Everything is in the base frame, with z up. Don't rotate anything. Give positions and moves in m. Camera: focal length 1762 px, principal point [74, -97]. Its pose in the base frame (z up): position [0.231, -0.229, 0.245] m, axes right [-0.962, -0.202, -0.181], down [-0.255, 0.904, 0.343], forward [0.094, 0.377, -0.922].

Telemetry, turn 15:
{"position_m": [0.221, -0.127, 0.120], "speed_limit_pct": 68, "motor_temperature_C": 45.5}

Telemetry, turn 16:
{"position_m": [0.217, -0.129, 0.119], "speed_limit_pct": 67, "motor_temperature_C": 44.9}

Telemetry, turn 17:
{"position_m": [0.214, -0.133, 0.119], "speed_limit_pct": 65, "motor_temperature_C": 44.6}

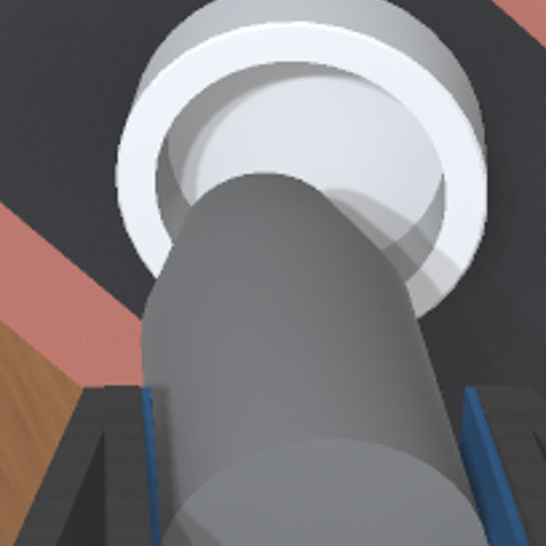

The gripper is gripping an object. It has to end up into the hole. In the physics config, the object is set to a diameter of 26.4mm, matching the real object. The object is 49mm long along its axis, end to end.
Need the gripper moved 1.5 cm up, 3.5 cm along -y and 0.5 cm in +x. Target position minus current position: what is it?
[0.005, -0.035, 0.015]
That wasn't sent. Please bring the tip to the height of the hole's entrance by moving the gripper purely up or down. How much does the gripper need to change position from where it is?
[0.000, 0.000, -0.010]
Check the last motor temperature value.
44.6 C
